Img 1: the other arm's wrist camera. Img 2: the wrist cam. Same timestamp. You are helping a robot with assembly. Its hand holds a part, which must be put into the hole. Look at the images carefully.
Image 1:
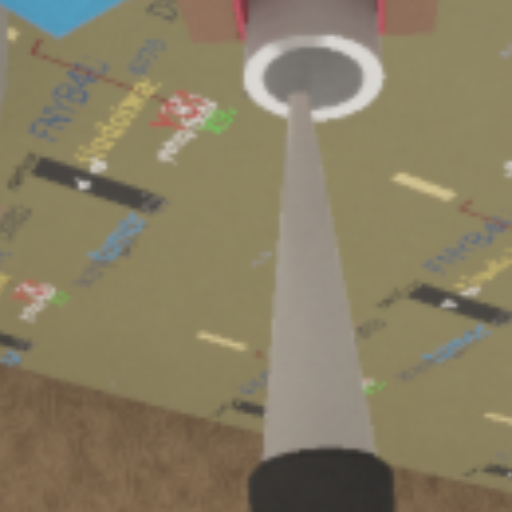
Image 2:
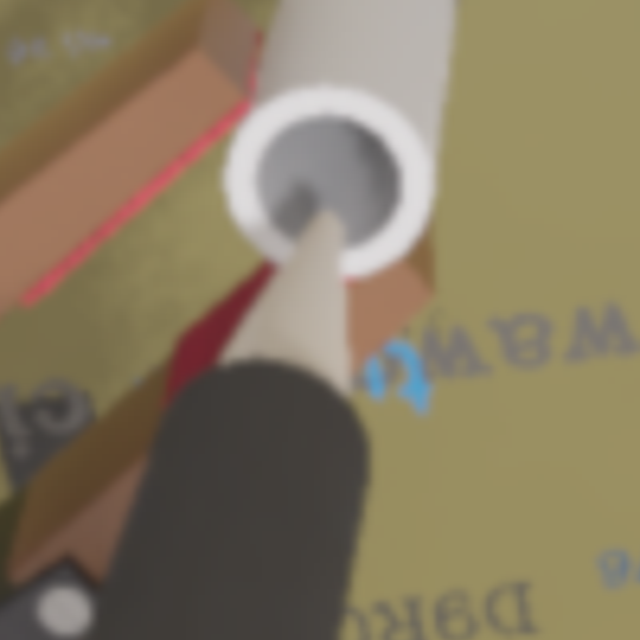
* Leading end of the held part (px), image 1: [299, 97]
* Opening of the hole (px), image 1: [313, 79]
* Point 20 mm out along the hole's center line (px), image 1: [314, 219]
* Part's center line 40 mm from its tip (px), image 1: [317, 415]
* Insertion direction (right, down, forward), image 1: [0.00, -0.84, 0.54]
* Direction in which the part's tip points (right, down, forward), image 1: [-0.05, -0.85, 0.52]
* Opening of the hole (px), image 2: [328, 183]
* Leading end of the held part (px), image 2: [326, 225]
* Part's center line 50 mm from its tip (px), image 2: [257, 478]
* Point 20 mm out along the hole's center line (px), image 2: [307, 281]
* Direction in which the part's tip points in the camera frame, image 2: [0.00, -0.30, 0.95]
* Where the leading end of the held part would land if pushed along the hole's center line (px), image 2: [330, 207]
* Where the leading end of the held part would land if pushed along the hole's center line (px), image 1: [299, 72]
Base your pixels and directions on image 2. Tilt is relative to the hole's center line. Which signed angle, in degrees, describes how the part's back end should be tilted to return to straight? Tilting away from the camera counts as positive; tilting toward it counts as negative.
+3.1°
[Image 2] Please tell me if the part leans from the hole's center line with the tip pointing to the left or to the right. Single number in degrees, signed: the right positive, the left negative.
1.1
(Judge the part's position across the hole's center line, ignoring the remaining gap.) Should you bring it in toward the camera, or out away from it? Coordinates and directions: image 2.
In toward the camera
